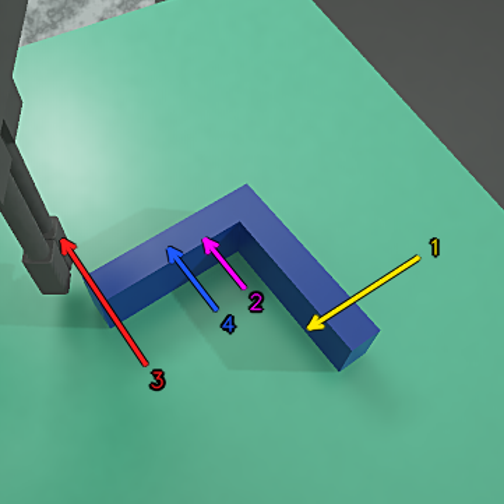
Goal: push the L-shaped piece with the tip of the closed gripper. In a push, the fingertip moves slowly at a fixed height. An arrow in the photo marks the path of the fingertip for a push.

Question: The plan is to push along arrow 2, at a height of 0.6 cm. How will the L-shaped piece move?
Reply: It slides along with almost no turn.
